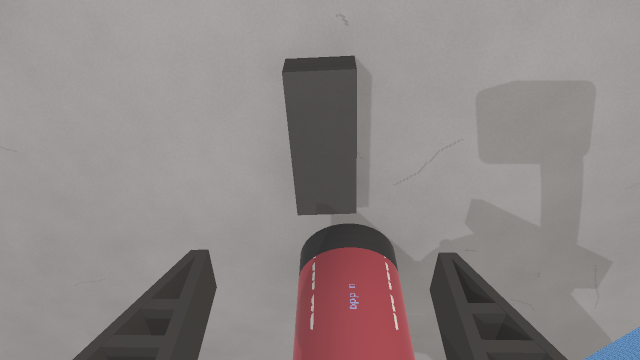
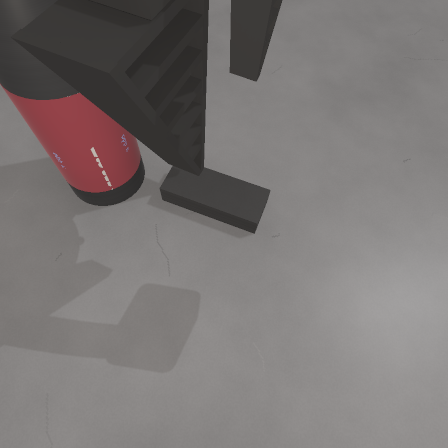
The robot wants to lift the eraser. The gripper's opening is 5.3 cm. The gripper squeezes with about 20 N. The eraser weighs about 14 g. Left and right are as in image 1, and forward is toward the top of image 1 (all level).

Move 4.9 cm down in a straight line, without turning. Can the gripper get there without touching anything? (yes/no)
yes
